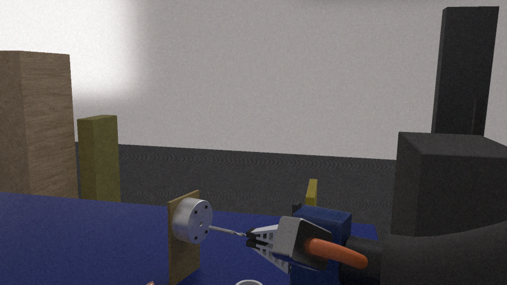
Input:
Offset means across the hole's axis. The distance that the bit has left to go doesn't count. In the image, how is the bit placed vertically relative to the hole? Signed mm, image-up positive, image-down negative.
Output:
-2.1 mm
